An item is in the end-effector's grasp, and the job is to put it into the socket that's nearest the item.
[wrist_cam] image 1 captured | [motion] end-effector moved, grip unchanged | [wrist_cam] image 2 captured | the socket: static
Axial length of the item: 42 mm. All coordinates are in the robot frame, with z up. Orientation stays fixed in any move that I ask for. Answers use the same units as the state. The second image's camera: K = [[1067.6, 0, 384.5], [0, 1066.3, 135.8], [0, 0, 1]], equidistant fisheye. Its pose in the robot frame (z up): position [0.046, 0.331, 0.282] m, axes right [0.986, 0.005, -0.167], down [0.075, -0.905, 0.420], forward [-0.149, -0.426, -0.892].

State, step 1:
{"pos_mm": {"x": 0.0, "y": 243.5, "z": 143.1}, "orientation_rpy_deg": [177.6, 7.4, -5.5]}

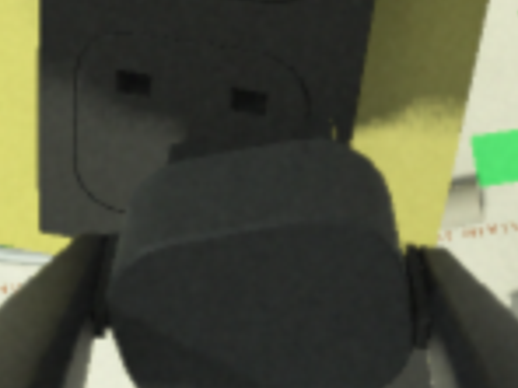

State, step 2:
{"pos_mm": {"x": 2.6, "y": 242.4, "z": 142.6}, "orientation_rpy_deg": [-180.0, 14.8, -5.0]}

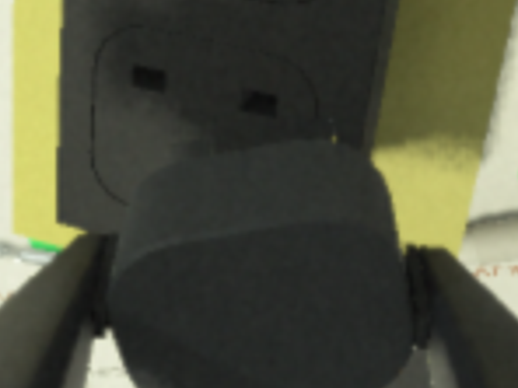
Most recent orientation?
[-180.0, 14.8, -5.0]
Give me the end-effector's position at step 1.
{"x": 0.0, "y": 243.5, "z": 143.1}
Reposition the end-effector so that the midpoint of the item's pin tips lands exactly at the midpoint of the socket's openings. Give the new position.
{"x": -14.3, "y": 244.1, "z": 128.2}
